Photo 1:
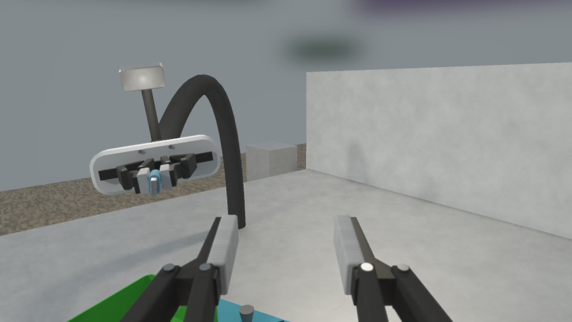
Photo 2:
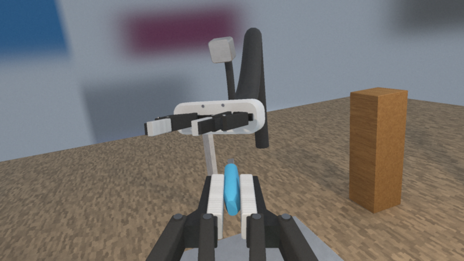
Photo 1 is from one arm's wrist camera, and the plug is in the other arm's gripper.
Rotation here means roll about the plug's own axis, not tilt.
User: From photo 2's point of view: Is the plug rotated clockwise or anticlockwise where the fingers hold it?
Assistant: anticlockwise
